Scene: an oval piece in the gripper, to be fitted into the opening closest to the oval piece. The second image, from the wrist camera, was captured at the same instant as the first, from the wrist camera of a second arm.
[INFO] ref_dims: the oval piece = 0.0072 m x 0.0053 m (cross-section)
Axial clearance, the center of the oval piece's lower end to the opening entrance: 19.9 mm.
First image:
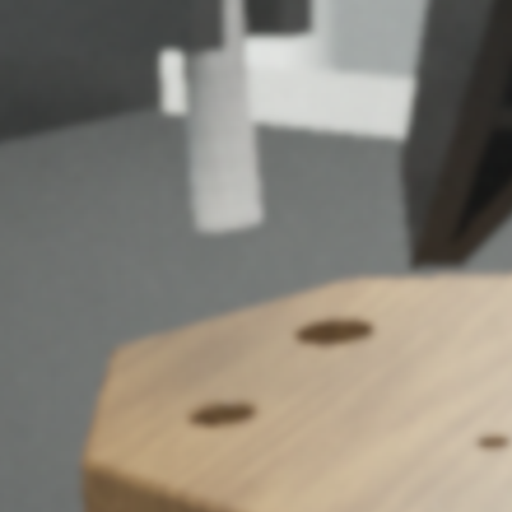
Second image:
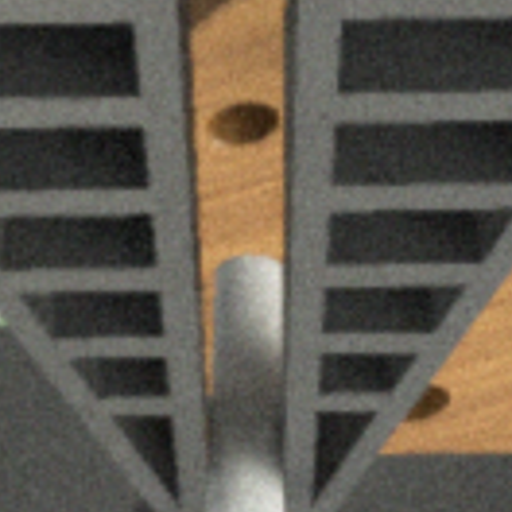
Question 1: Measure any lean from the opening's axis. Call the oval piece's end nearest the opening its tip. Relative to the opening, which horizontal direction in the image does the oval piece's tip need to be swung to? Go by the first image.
Left

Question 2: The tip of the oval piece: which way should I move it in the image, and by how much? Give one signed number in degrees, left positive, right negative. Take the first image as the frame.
3°
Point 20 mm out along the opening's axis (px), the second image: (243, 263)
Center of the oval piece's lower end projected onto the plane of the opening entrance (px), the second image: (249, 135)
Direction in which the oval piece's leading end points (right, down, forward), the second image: [0.01, -0.81, 0.59]
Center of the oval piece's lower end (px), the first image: (228, 222)
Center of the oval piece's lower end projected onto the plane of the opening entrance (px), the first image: (236, 415)

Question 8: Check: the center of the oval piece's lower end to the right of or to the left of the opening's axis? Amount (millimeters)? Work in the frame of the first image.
1.5 mm right
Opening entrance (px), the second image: (243, 126)
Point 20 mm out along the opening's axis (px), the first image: (213, 220)
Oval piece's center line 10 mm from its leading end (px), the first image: (219, 122)
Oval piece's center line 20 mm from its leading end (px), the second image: (246, 419)
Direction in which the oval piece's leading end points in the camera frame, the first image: [0.10, 0.98, 0.20]
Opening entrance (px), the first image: (221, 413)
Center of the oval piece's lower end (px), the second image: (249, 272)

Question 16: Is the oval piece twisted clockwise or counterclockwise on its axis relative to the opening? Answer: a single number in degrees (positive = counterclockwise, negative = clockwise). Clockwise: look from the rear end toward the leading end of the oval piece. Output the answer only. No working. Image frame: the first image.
-23
